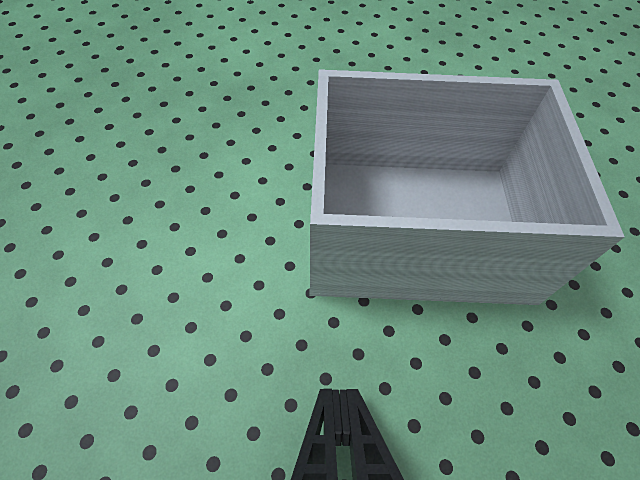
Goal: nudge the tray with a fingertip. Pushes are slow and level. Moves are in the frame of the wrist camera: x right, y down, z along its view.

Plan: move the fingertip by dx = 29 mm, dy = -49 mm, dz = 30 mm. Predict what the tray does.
It slides along with almost no turn.

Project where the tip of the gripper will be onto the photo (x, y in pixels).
(403, 254)

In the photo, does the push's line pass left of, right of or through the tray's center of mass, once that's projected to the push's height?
Through it
